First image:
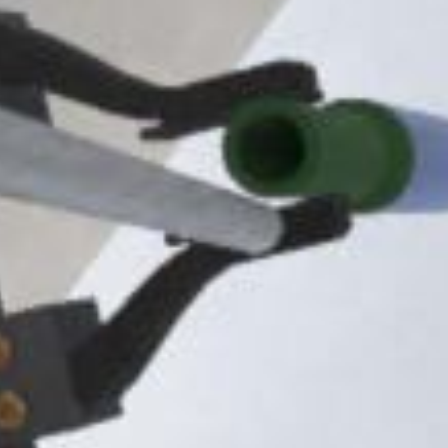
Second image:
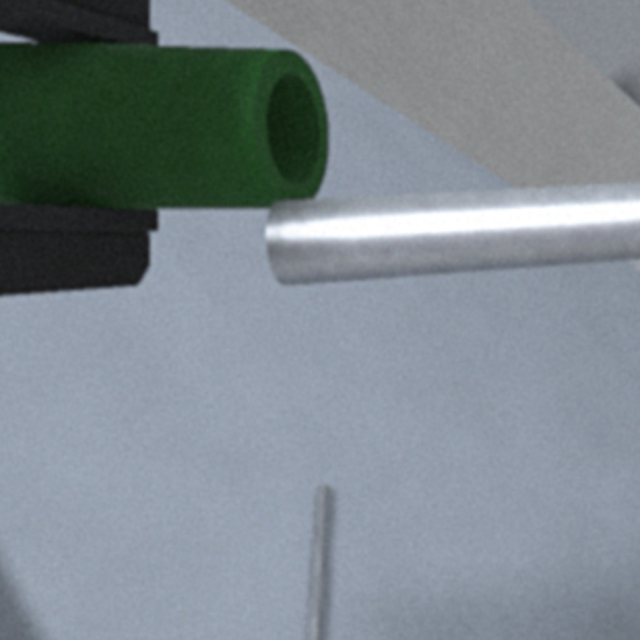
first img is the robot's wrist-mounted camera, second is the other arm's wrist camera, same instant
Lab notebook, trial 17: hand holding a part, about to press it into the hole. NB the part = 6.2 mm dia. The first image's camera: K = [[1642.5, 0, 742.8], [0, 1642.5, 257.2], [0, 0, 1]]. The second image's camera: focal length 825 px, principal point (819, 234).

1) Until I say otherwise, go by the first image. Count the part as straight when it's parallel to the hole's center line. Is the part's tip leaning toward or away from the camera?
It's leaning away from the camera.

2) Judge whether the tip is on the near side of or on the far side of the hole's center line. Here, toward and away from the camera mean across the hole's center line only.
Far side

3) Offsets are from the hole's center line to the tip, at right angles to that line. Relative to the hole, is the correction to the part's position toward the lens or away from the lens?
Toward the lens

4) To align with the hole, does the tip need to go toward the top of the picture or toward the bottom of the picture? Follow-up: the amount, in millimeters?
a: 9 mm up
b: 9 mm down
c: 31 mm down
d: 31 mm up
a

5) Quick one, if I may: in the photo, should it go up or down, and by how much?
Up, 9 mm
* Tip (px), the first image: (255, 226)
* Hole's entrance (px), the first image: (271, 148)
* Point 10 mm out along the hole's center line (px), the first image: (242, 145)
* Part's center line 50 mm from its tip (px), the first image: (119, 187)
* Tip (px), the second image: (283, 243)
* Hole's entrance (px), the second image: (295, 129)
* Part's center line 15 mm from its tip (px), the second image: (501, 229)
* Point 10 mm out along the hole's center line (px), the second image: (431, 131)
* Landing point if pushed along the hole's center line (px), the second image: (270, 243)
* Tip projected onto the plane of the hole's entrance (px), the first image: (257, 226)
